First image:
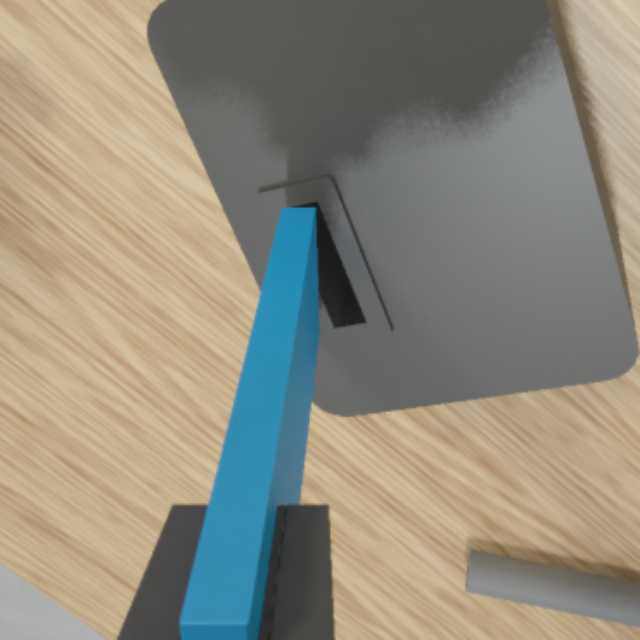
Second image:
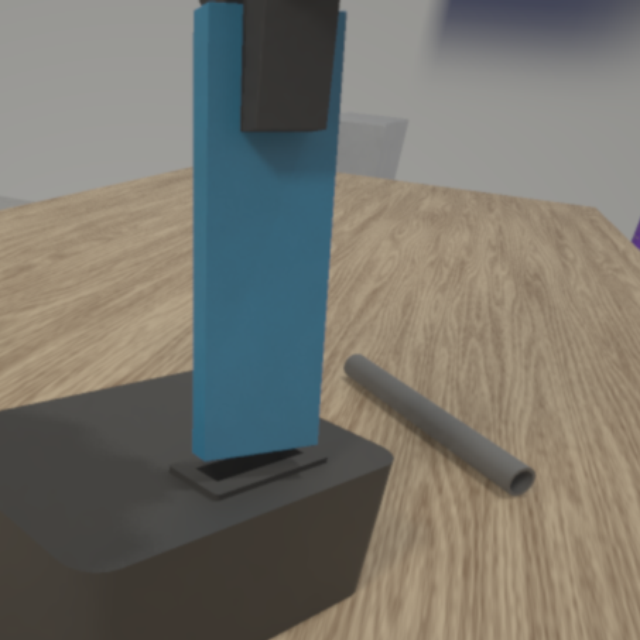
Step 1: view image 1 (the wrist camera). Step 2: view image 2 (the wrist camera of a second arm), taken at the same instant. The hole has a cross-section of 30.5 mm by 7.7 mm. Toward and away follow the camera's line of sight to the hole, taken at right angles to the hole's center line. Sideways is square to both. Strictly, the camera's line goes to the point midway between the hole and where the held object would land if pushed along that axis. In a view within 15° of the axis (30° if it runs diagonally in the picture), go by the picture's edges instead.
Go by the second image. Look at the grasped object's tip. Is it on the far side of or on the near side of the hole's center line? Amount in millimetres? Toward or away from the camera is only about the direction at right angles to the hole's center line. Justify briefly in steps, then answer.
The second image: tip at (255, 449), hole at (251, 460)
The first image: tip at (301, 271), hole at (326, 267)
Let g be the gap along the axis, d the offset away from the second image's camera, and s the offset to the right in the second image
s ≈ 0.5 mm
In the second image it looks 2.7 mm out along the axis: 0.9 g + 0.43 d = 2.7
In the first image it looks -4.3 mm across the axis (right is positive): 0.98 d - 0.21 s = -4.3
Solving: g = 5.0 mm, d = -4.3 mm
Final answer: Near side, 4.3 mm
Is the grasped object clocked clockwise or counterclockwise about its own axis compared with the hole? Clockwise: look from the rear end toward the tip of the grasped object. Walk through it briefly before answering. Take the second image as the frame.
Across its tip, its midline runs from (198, 457) to (309, 441)
Matched to the hole, that would run from (210, 463) to (296, 436)
So it's rolled about 19° clockwise
Final answer: Clockwise
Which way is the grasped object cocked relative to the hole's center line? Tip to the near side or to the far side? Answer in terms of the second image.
Near side
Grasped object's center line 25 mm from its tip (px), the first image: (288, 347)
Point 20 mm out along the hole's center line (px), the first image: (301, 327)
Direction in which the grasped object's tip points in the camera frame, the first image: [0.00, -0.36, 0.93]
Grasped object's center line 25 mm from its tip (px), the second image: (259, 342)
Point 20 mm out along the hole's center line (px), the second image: (265, 382)
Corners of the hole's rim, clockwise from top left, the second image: (195, 468), (281, 441), (304, 452), (217, 481)
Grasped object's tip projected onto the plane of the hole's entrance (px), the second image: (252, 468)
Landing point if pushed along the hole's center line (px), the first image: (307, 257)
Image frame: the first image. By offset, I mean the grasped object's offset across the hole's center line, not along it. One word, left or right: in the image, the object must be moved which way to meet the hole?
right
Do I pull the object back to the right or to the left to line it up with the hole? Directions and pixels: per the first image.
right
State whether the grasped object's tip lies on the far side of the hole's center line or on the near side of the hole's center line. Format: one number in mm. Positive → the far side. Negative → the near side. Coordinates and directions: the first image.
-0.3
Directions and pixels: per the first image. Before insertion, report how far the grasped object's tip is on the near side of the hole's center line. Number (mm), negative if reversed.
0.3
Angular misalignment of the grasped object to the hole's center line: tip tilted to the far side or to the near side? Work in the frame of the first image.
Far side
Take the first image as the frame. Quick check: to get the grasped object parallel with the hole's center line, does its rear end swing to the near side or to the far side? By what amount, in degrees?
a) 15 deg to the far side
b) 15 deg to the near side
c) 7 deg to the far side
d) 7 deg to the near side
c
